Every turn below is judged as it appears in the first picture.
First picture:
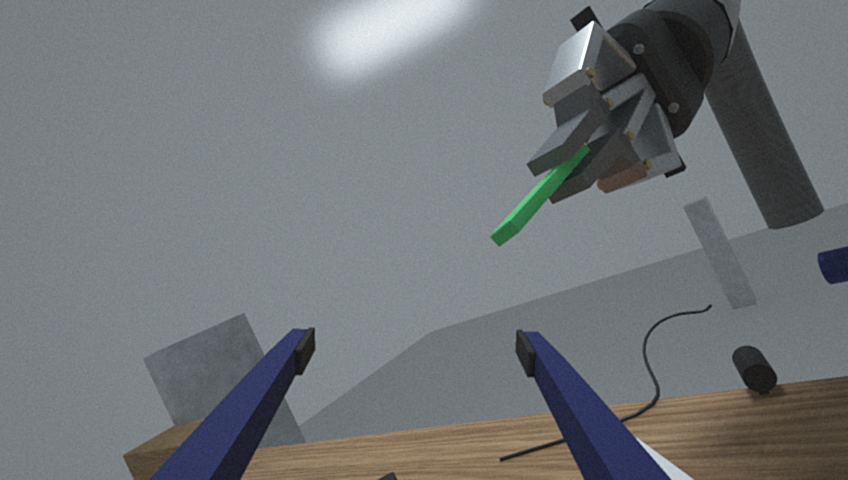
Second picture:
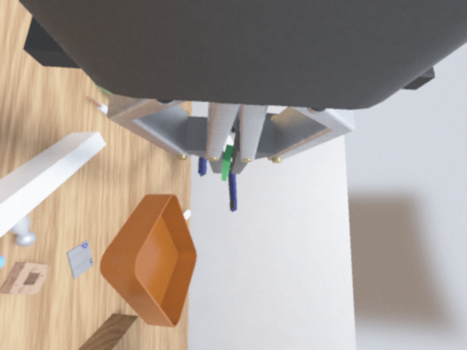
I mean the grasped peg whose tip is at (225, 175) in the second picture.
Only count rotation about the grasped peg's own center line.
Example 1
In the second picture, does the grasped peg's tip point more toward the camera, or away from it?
away
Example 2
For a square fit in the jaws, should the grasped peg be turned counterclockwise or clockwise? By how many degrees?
clockwise, 11°
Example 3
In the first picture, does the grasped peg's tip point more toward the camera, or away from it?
toward
